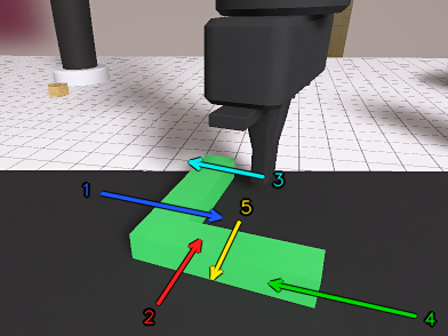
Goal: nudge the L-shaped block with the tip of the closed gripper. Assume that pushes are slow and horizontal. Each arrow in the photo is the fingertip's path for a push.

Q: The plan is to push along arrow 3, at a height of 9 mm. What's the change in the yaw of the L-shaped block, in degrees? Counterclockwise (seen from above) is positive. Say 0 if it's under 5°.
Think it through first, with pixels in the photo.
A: The push goes from [262, 176] to [190, 162].
In the photo, it goes mostly left.
The center of mass is at [208, 219].
The push's line passes above the center of mass.
Pushing left, above the center of mass, turns it counterclockwise.
Answer: 25
